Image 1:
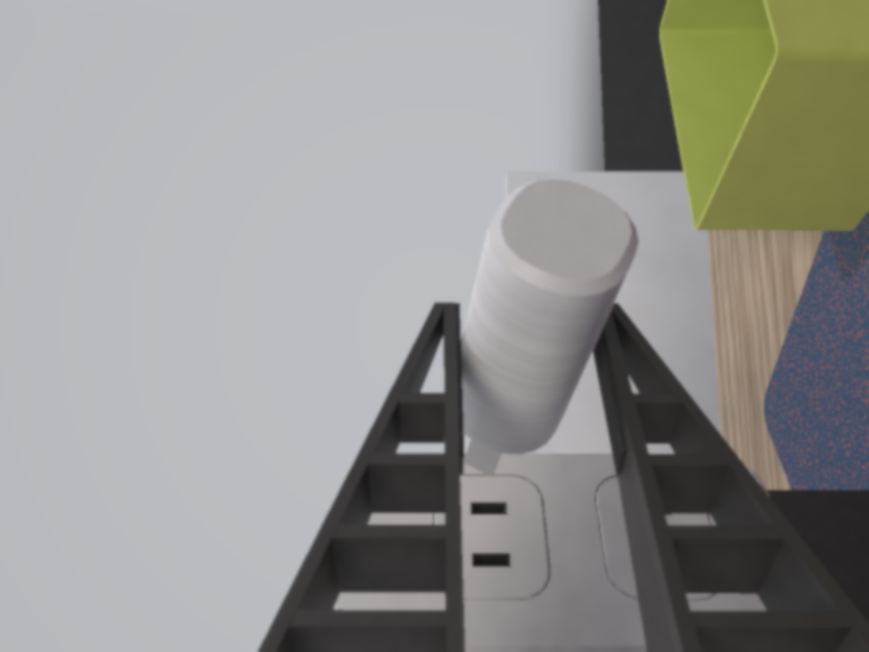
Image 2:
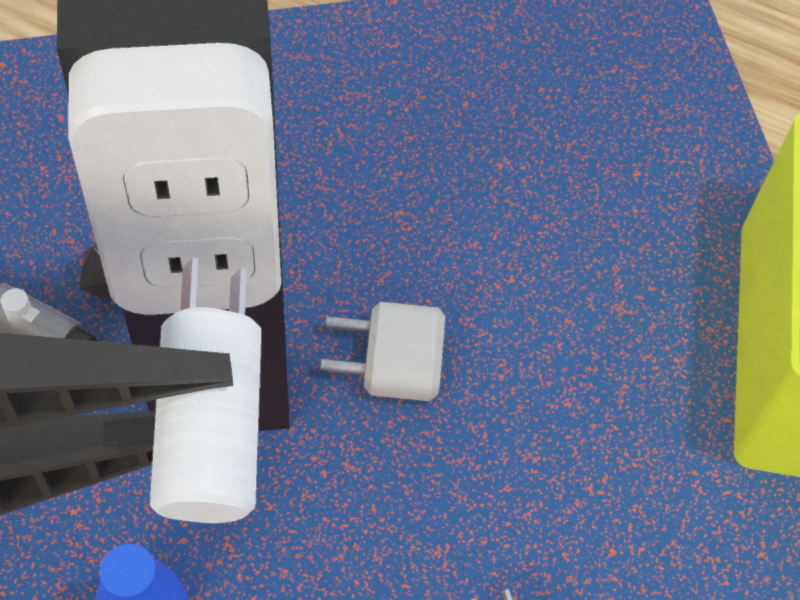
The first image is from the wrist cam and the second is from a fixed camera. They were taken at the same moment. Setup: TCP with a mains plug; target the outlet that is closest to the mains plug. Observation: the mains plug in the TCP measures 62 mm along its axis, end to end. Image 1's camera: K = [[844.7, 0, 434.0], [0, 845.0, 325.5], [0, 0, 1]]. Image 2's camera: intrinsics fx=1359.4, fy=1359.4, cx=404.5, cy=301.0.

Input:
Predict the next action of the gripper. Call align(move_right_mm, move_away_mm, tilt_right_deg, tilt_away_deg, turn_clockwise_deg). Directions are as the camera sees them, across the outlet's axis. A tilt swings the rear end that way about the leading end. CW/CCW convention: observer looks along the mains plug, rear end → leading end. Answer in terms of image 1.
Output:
align(1.1, -5.8, -8, 5, -27)
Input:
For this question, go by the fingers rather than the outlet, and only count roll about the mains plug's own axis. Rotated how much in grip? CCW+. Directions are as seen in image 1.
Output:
-27°
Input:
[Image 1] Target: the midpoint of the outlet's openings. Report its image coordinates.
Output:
(490, 533)
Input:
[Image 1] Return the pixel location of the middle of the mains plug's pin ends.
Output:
(492, 444)
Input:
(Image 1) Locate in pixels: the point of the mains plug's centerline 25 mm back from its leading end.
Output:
(516, 372)
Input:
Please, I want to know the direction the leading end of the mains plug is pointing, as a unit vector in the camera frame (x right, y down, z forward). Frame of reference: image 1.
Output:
[-0.12, 0.62, 0.77]
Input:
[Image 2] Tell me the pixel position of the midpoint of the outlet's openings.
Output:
(187, 188)
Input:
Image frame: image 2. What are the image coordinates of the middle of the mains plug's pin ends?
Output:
(214, 267)
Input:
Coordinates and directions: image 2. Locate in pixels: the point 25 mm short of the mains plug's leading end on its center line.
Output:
(210, 362)
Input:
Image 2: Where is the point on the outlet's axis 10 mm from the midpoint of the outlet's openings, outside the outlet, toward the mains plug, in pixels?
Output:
(188, 220)
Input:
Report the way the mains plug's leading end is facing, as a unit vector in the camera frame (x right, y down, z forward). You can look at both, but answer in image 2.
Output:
[-0.01, -0.92, 0.39]
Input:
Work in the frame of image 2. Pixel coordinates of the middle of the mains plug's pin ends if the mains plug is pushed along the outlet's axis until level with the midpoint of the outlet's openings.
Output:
(210, 185)
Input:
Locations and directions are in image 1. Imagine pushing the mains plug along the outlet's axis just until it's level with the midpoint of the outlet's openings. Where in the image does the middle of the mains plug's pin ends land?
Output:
(487, 510)
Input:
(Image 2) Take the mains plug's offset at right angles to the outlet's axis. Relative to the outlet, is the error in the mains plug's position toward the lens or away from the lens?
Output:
Toward the lens
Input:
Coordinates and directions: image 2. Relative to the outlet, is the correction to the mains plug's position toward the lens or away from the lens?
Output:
Away from the lens
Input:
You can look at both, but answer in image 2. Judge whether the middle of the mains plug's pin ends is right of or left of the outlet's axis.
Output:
right
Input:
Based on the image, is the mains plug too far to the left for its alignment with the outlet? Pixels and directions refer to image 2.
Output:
No
